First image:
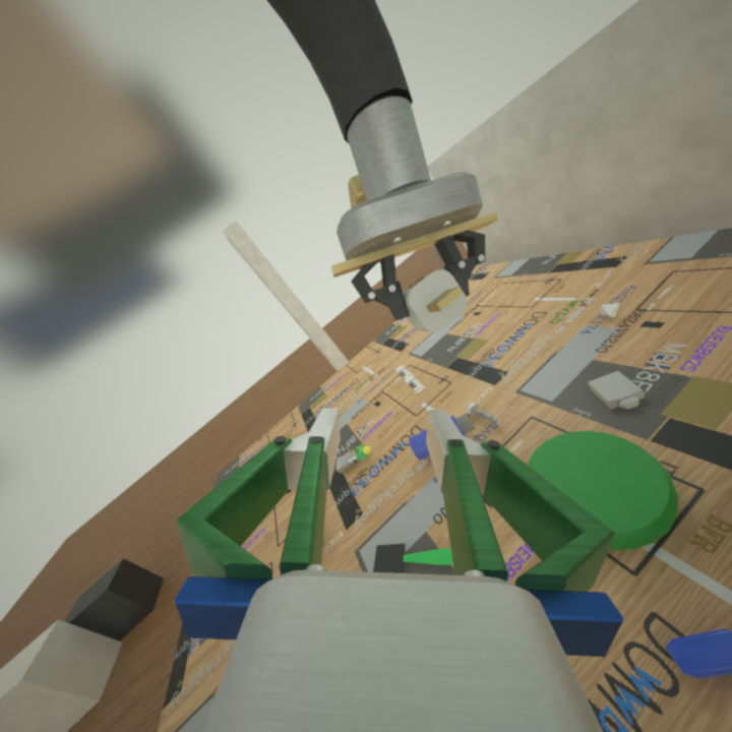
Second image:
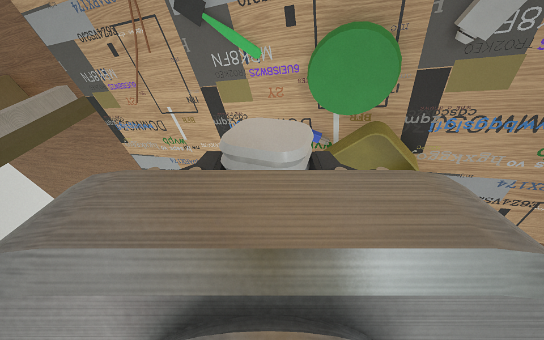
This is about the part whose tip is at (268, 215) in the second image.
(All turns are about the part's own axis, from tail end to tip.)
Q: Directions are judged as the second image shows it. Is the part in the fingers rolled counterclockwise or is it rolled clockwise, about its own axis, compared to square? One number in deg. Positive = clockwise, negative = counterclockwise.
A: 18

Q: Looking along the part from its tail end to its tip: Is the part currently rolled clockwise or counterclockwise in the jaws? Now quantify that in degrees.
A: 18° clockwise

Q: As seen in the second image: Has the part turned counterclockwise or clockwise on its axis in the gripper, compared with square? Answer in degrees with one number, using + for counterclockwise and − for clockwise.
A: -18

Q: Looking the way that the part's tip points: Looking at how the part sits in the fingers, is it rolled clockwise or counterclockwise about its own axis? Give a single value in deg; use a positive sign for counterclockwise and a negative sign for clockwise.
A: -18
